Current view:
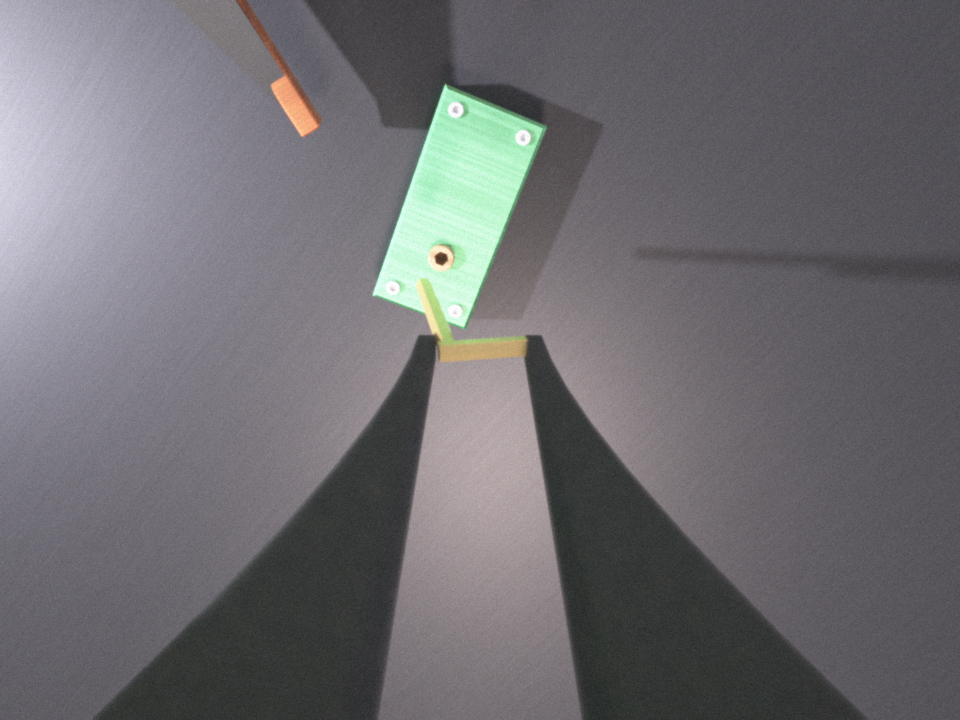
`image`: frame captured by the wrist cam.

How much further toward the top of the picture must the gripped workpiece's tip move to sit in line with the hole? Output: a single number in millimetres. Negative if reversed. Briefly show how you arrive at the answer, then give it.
Tip at (423,284), hole at (441,258)
Gap along the axis ≈ 29.0 mm
Pushed straight in, it lands at (430,262)
Its miss has a component of 3.5 px toward the bottom of the picture
Scale that way ≈ 3.14 px/mm
Offset = 3.5 / 3.14 = 1.1 mm
Answer: 1.1
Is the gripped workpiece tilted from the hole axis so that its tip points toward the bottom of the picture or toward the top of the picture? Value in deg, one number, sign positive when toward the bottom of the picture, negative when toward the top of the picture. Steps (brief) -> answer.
Tip at (423,284)
30 mm back along its center line: (438,322)
If it were straight, that would be at (413,315)
The difference has a component of 7.1 px toward the bottom of the picture
At about 4.09 px/mm, that's 7.1 / 4.09 = 1.7 mm
Its back end leans asin(1.7 / 30) = 3° that way, so its tip points toward the top of the picture
Answer: -3
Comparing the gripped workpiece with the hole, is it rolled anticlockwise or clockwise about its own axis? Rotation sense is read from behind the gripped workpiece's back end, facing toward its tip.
Anticlockwise
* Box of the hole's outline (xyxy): [434, 251, 448, 265]
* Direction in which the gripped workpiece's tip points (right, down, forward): [-0.19, -0.40, 0.90]
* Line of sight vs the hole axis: 12°
